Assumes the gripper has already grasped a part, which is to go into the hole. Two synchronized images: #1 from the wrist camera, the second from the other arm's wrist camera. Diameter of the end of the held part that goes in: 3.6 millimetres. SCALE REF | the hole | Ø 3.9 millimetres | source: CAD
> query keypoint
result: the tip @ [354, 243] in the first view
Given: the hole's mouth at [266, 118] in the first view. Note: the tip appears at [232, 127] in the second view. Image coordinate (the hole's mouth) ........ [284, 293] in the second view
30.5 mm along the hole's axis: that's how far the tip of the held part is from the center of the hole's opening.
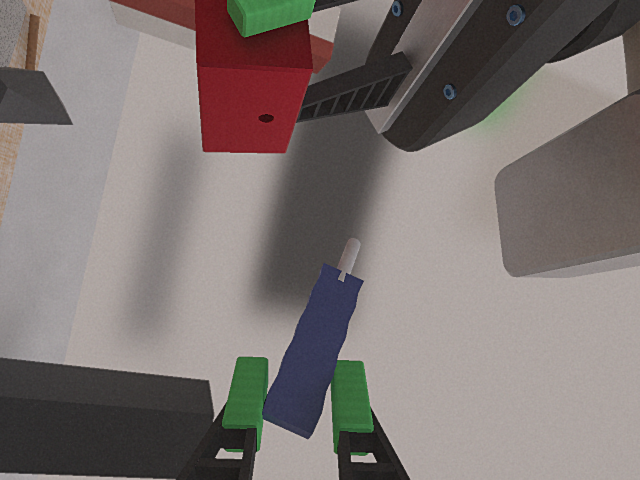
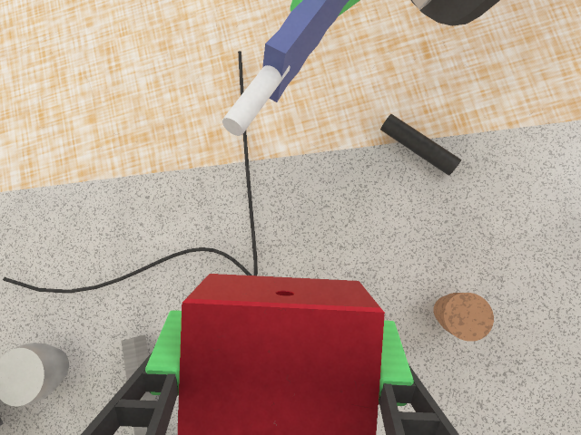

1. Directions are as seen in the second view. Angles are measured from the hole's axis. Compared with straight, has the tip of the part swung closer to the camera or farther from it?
closer
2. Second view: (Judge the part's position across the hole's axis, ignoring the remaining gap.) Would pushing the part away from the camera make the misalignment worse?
No
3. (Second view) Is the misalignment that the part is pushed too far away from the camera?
No
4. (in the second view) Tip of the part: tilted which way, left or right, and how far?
26° to the left
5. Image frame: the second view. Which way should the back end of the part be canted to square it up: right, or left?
It should be canted left.
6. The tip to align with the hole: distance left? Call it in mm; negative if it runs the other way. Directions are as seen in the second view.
-10.5
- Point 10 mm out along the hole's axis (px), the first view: [268, 155]
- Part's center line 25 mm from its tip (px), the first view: [326, 315]
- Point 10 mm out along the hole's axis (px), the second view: [287, 246]
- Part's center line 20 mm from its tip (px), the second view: [292, 47]
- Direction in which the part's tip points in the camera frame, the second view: [-0.45, 0.78, -0.43]
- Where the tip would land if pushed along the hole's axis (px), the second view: [224, 328]
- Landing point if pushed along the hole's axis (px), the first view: [341, 139]
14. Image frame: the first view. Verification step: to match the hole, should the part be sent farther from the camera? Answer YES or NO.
NO
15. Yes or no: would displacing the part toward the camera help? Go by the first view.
Yes
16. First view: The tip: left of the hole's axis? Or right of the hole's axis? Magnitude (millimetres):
19.5 mm right
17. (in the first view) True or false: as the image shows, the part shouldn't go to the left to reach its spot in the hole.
False
